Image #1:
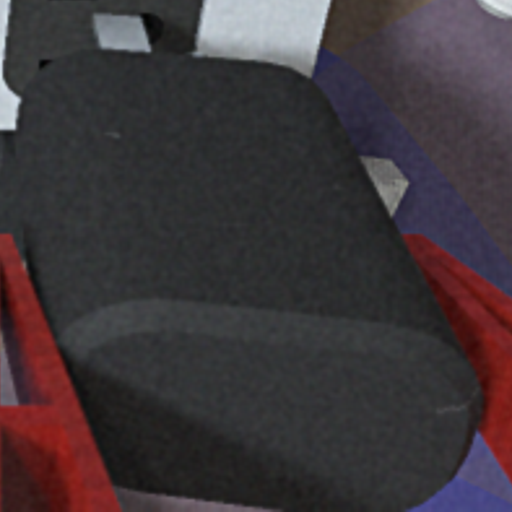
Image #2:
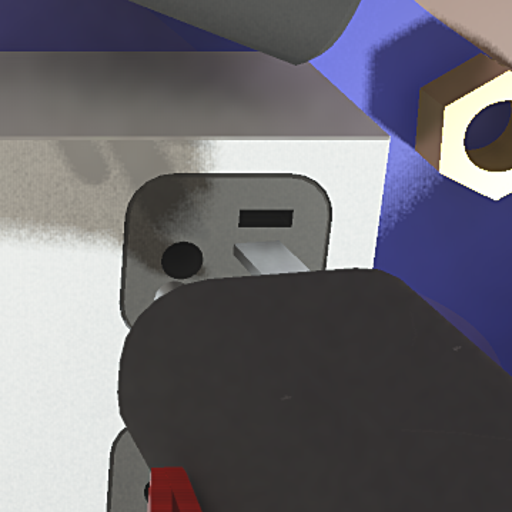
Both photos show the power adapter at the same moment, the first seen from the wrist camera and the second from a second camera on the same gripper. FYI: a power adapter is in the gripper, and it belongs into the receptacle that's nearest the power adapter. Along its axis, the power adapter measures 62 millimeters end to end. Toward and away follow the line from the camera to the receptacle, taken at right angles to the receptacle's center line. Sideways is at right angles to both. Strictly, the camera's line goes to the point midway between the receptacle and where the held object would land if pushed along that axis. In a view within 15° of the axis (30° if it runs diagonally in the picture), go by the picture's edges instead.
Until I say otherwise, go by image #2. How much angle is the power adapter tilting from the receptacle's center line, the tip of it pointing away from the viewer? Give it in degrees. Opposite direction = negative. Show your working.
If it were straight, the power adapter would be seen about 31° from end-on
It's seen about 37° from end-on
Its back end leans 37 - 31 = 6° away from the viewer, so its tip points toward the viewer
Answer: -6

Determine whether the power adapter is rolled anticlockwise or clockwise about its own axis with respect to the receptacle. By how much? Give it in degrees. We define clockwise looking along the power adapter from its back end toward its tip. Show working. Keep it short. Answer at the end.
Across its tip, its midline runs from (154, 296) to (271, 287)
Matched to the receptacle, that would run from (154, 296) to (271, 287)
So it's rolled about 0°
Answer: 0 deg

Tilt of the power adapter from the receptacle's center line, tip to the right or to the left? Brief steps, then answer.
Tip at (213, 292)
30 mm back along its center line: (321, 424)
If it were straight, that would be at (280, 421)
The difference has a component of 35.3 px to the right
At about 9.33 px/mm, that's 35.3 / 9.33 = 3.8 mm
Its back end leans asin(3.8 / 30) = 7° that way, so its tip points to the left
Answer: Left
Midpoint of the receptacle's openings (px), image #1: (103, 30)
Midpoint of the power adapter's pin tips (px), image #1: (147, 61)
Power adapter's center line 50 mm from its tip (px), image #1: (227, 328)
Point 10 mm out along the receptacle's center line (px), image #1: (124, 68)
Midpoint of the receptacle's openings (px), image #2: (224, 260)
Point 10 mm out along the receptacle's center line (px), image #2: (243, 294)
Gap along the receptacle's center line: 8.7 mm
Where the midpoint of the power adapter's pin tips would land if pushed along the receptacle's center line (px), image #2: (198, 262)
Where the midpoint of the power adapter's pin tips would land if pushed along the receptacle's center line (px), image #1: (128, 28)
